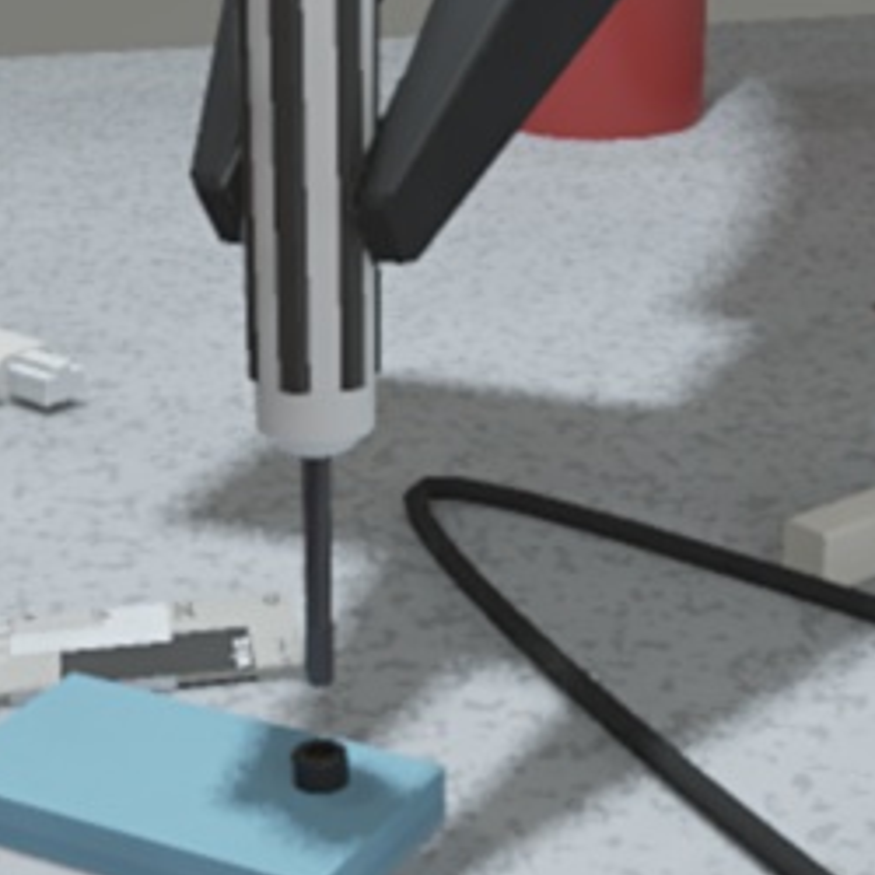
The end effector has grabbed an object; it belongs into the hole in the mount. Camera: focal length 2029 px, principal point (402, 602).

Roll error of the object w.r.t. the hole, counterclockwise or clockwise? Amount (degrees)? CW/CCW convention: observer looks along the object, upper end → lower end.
Hard to tell from this view: somewhere between 13.0 degrees clockwise and 44.0 degrees counterclockwise. A closer look or another angle would help.
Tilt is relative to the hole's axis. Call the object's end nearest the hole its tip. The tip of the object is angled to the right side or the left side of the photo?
It is angled to the left side.
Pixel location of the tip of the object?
(319, 683)
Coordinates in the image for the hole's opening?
(319, 750)
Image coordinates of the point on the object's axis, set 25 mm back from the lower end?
(316, 525)
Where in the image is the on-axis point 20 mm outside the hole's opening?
(313, 628)
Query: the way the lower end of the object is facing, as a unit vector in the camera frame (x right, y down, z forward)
[0.00, 0.91, 0.42]
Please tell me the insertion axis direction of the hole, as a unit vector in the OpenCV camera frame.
[0.03, 0.91, 0.42]
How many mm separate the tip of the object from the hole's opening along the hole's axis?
10.7 mm
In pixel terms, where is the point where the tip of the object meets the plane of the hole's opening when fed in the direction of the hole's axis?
(323, 747)
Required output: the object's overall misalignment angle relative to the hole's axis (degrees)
1.6
